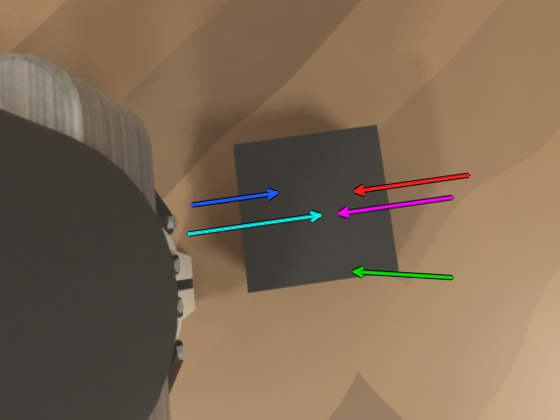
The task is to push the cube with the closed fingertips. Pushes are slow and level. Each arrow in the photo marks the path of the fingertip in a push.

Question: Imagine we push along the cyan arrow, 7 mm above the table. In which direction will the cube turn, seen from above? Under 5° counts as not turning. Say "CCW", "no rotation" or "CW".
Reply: no rotation
